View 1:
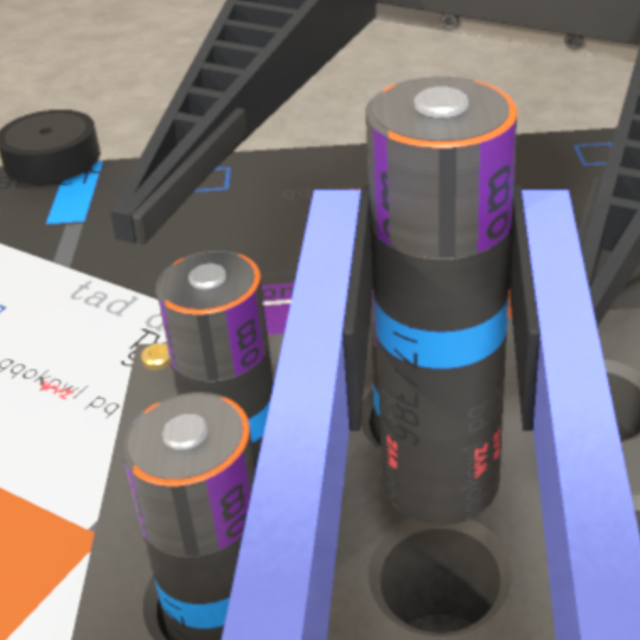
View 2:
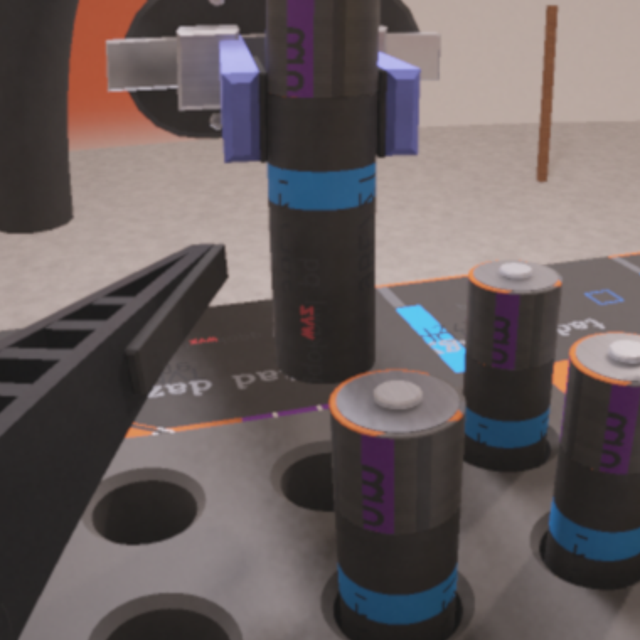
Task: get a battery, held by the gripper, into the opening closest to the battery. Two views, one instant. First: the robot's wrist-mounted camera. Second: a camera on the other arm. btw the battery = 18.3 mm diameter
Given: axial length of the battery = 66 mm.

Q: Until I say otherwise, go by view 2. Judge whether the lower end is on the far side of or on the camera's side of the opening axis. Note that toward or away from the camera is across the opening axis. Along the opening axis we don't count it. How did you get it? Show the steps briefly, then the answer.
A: View 2: lower end at x=325, y=361, opening at x=332, y=473
View 1: lower end at x=441, y=479, opening at x=440, y=571
Let g be the gap along the axis, d the offset away from view 2's camera, and s the offset to the right in view 2
s ≈ -0.3 mm
In view 2 it looks 20.5 mm out along the axis: 0.82 g + 0.58 d = 20.5
In view 1 it looks 13.5 mm out along the axis: 0.59 g - 0.8 d + 0.11 s = 13.5
Solving: g = 24.3 mm, d = 1.0 mm
Answer: far side
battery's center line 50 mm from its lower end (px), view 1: x=441, y=211
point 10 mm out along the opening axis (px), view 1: x=440, y=533
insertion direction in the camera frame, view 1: [0.00, 0.83, 0.55]
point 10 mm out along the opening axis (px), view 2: x=330, y=431
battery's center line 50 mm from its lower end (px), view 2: x=321, y=84
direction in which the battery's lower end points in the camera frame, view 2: [-0.04, 0.94, 0.33]
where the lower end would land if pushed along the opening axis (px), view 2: x=330, y=470
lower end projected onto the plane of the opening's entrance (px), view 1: x=441, y=576
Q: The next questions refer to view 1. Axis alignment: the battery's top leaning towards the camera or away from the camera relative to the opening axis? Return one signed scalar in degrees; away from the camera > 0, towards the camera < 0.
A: 1
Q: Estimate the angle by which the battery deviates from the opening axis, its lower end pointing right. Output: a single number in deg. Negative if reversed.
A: 0
